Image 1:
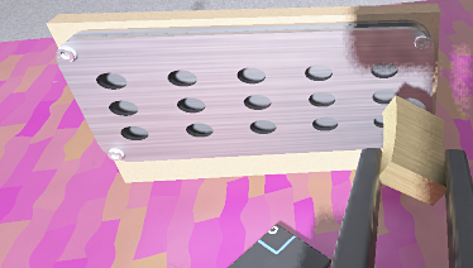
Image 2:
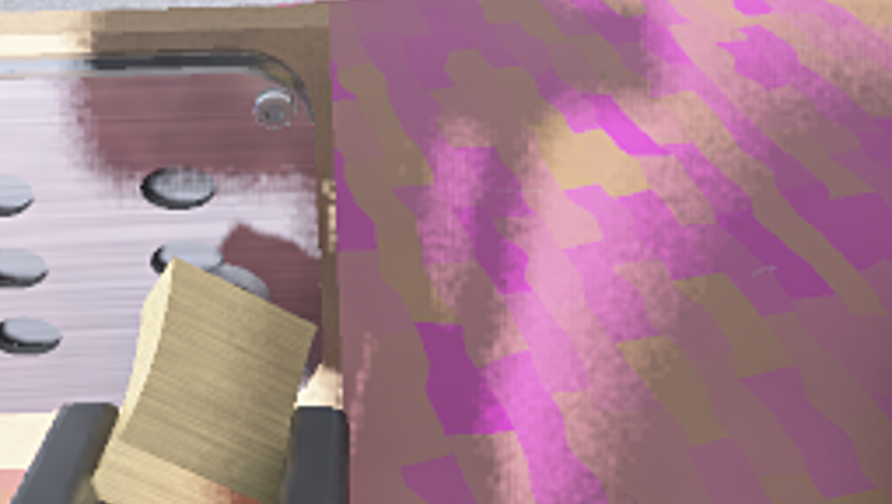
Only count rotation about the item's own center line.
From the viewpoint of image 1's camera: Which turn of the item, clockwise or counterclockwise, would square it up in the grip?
counterclockwise
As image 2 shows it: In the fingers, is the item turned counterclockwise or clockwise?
clockwise
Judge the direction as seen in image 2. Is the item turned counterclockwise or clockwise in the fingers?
clockwise
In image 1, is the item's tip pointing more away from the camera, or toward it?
away
